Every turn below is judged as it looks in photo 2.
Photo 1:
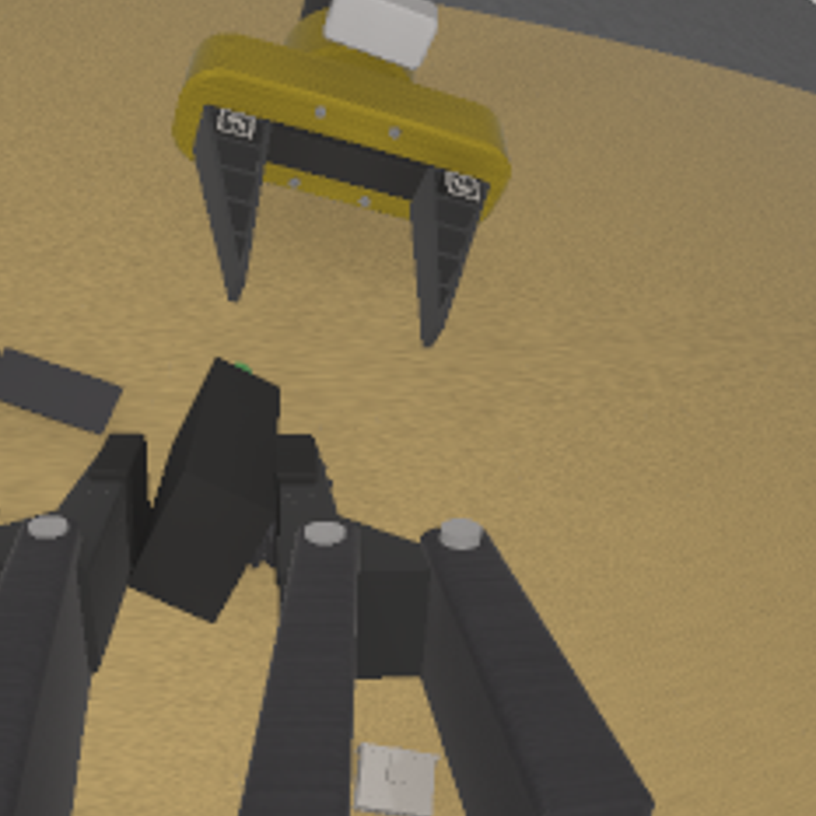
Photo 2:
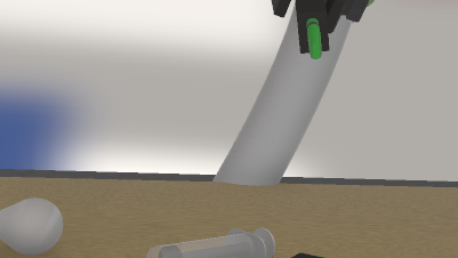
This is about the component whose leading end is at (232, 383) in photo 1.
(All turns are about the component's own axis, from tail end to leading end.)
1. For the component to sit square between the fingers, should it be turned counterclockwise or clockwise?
clockwise
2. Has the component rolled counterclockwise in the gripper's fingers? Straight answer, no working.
yes
